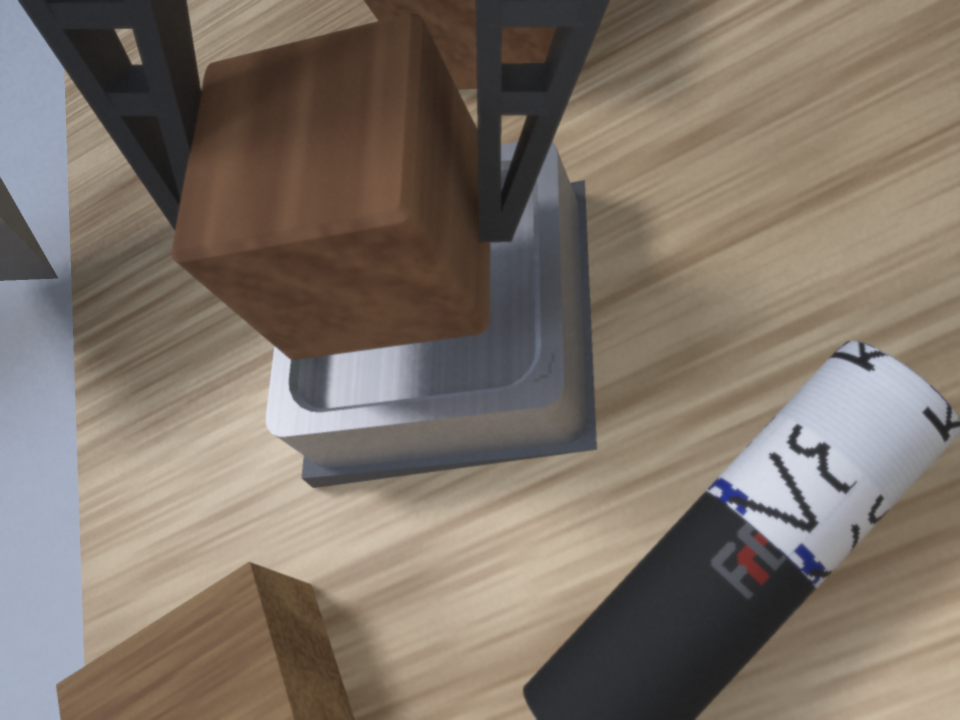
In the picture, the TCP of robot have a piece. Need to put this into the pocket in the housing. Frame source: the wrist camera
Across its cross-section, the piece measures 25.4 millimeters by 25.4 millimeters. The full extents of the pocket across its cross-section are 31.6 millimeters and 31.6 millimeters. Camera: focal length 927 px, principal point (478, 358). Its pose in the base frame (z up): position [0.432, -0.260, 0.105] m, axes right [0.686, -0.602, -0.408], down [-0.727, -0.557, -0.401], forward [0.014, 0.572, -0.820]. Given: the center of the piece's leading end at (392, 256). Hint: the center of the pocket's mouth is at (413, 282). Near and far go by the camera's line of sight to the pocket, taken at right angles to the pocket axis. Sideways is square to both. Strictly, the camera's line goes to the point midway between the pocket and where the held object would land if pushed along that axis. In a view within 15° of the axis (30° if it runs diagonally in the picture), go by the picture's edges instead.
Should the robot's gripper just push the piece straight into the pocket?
Yes. It's lined up and straight, so push it straight in.

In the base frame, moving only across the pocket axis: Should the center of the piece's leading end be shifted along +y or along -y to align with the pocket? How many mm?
+y, 0.6 mm

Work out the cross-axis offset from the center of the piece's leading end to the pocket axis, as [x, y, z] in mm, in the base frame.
[0.2, 0.6, 0.0]

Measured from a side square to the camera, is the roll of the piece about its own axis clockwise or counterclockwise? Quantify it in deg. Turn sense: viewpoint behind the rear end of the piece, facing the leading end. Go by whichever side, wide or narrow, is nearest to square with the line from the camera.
clockwise, 34 deg

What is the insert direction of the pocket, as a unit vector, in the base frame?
[-0.08, 0.07, -0.99]
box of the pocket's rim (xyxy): [291, 160, 534, 409]
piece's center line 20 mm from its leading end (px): (316, 157)
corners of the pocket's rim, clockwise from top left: (313, 201), (530, 160), (534, 380), (291, 409)
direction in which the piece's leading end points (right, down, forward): [0.31, 0.42, 0.85]
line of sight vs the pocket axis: 37 deg
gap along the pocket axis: 7.4 mm
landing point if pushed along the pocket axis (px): (415, 286)
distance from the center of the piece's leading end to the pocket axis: 0.7 mm
